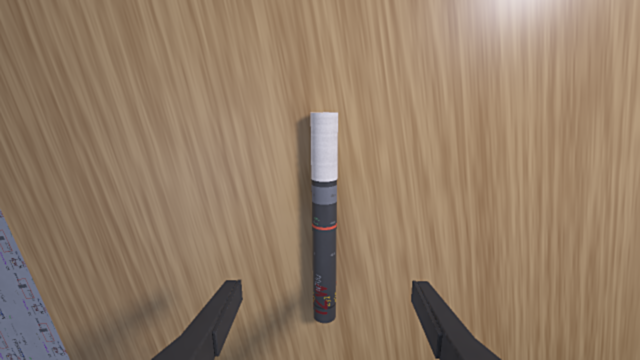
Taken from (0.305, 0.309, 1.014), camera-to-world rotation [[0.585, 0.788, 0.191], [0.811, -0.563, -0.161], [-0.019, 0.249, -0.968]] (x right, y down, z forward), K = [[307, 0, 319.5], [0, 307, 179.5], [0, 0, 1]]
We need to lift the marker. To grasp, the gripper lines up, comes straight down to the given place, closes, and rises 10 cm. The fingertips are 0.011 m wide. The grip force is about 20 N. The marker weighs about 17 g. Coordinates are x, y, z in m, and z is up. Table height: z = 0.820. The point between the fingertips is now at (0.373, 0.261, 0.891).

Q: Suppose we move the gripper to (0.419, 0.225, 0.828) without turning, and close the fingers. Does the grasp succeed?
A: Yes

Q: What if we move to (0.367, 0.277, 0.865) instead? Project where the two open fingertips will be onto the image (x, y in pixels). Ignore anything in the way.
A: (272, 236) and (419, 236)

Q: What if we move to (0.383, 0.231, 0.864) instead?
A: (226, 301) and (362, 302)
